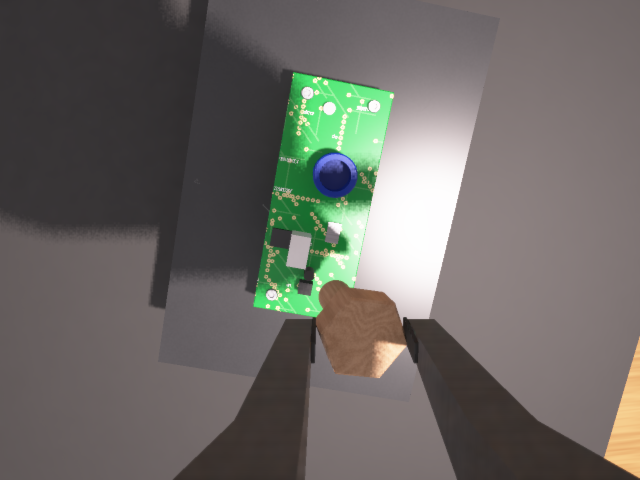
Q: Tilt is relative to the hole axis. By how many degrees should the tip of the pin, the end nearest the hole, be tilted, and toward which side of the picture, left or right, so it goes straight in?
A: 8.9° to the right
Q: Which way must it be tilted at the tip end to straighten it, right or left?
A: right
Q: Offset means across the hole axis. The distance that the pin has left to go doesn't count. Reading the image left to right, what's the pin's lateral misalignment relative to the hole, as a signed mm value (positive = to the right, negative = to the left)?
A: -1 mm
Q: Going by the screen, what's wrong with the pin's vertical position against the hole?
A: It's low
